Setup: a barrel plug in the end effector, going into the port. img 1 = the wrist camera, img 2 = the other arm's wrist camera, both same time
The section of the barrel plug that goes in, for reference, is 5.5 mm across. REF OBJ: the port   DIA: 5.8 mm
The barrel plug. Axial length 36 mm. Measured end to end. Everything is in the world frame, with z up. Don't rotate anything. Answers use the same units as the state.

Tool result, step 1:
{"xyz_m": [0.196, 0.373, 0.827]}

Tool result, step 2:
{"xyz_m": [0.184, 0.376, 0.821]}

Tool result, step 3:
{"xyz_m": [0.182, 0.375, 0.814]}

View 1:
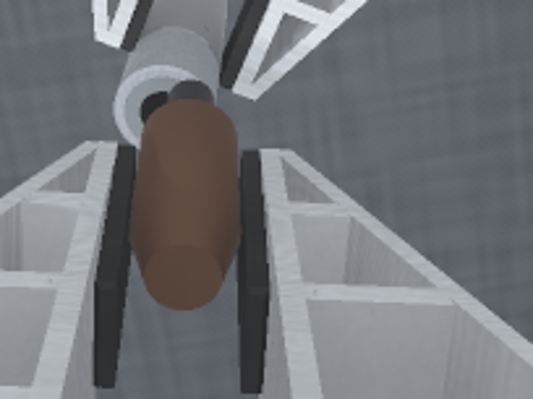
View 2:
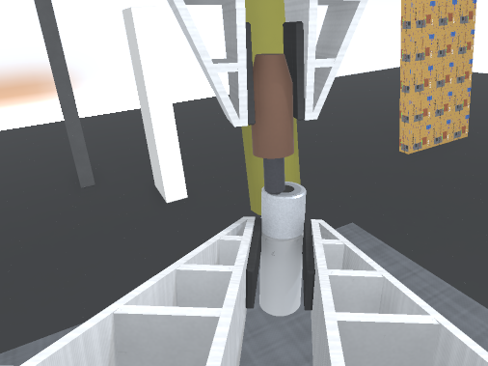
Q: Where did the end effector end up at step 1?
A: [0.196, 0.373, 0.827]
